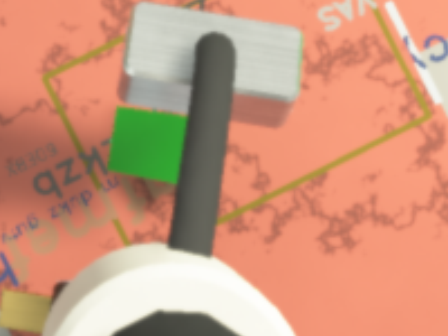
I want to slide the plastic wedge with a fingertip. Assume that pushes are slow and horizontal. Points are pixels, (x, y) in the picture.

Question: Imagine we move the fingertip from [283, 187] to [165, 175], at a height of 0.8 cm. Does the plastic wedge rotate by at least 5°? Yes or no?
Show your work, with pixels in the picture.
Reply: In the picture, it goes mostly left.
The center of mass is at [166, 146].
The push's line passes below the center of mass.
Pushing left, below the center of mass, turns it clockwise.
Answer: Yes
